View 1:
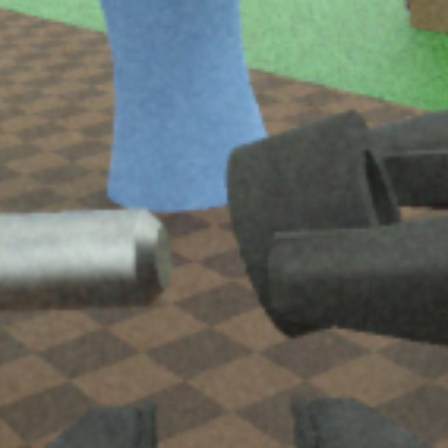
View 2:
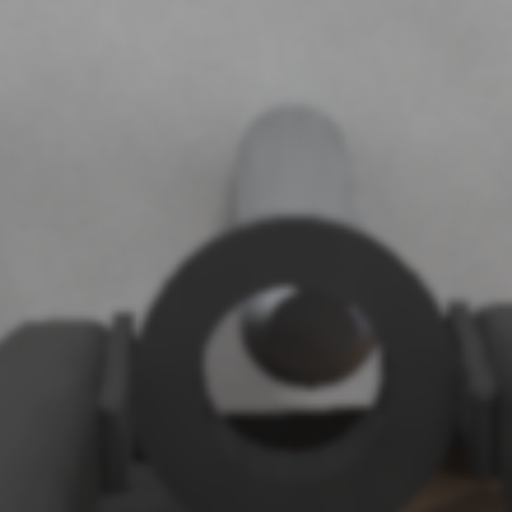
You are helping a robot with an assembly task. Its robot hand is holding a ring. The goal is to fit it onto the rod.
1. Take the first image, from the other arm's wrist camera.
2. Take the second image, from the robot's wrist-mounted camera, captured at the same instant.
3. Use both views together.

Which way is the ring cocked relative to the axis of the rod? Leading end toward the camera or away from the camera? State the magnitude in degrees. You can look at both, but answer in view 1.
away, 6.5 deg
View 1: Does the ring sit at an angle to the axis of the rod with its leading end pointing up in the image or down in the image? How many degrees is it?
down, 13.9 deg
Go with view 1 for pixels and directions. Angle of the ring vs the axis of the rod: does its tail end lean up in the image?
yes
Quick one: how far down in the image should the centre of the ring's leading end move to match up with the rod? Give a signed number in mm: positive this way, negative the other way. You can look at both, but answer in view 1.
1.1
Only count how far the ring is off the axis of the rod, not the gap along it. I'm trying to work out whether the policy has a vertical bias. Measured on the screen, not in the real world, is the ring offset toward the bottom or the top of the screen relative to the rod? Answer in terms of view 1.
Top
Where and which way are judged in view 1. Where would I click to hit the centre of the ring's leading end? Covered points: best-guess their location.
[264, 242]
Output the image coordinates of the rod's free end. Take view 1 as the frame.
[163, 257]
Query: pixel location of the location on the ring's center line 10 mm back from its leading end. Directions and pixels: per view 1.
[354, 215]
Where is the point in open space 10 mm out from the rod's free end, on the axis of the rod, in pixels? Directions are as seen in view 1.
[253, 253]
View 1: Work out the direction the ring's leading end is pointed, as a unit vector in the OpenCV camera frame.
[-0.92, 0.28, 0.28]
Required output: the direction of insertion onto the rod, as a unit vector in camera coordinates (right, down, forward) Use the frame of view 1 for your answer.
[-0.98, 0.04, 0.18]
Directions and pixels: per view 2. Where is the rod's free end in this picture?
[311, 331]
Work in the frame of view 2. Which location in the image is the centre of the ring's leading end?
[292, 364]
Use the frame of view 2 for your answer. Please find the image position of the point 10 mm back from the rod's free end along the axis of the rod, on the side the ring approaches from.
[316, 380]
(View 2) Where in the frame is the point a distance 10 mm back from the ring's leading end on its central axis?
[294, 379]
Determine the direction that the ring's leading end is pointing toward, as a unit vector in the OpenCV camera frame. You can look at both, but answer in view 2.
[-0.02, 0.04, 1.00]
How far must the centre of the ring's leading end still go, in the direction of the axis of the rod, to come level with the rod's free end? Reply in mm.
11.6 mm
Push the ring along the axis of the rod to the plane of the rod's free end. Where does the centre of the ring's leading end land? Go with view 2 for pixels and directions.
[288, 309]
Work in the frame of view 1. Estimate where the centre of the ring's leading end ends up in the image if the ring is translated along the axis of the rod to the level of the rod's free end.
[158, 247]
